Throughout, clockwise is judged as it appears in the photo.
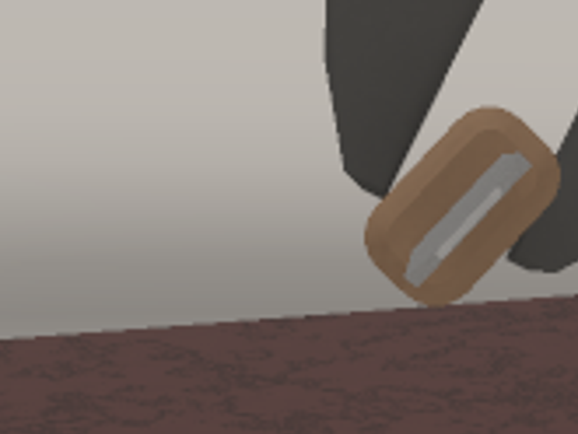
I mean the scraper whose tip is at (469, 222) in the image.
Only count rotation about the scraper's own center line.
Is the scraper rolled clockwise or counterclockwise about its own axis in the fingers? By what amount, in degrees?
17° clockwise
